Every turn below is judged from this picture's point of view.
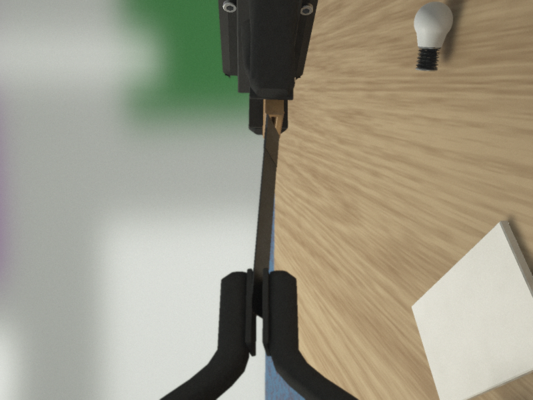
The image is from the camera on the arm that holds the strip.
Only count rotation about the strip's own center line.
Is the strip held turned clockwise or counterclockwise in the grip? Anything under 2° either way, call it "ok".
Counterclockwise
